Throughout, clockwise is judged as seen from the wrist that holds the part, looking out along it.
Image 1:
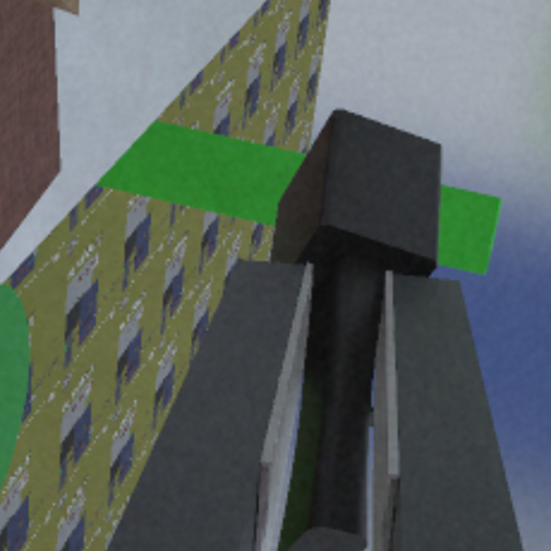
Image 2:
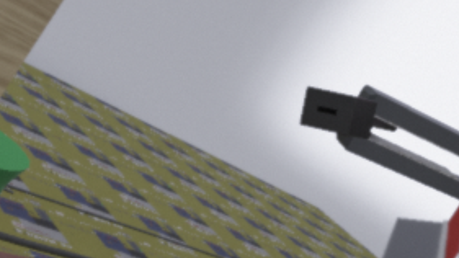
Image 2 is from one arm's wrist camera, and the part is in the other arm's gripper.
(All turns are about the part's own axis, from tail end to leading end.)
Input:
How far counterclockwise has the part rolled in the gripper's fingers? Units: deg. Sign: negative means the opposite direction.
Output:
-19.5
